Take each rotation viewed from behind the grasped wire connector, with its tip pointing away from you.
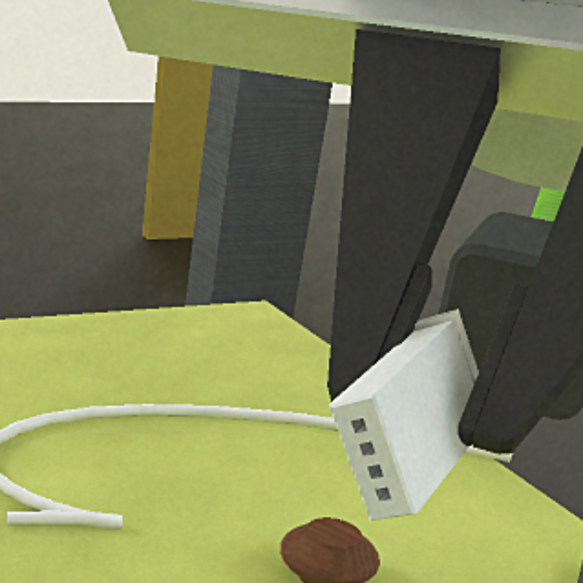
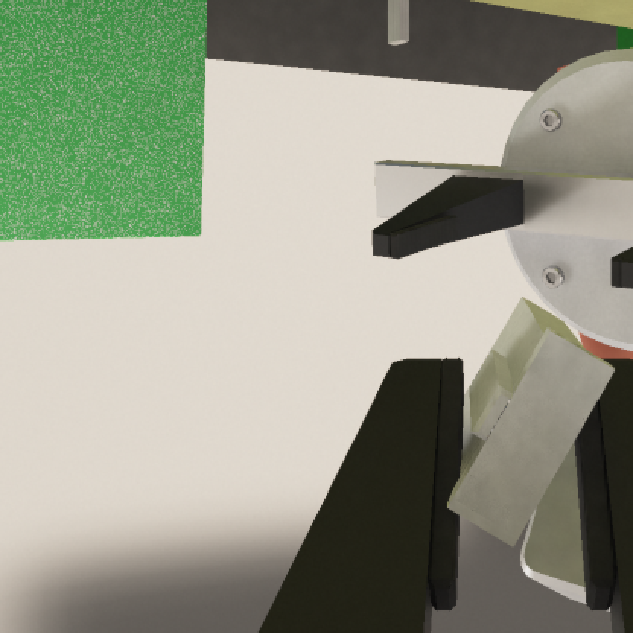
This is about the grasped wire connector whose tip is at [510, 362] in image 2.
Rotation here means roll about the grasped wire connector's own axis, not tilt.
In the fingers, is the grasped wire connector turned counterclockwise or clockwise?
Clockwise
